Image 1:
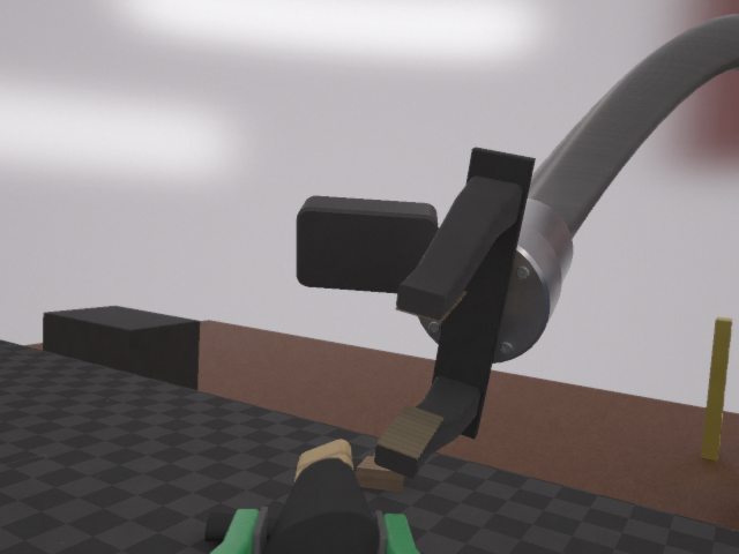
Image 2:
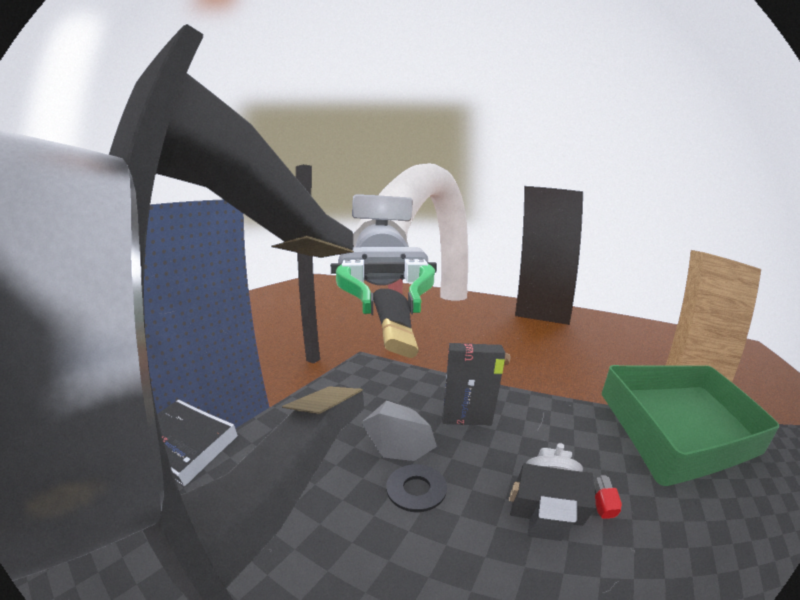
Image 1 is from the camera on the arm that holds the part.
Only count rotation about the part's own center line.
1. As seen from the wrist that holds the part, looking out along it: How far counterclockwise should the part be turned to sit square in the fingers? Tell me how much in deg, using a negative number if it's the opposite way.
-24
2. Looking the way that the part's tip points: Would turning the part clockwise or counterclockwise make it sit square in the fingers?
Clockwise
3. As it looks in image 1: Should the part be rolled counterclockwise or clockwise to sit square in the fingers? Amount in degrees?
24 deg clockwise
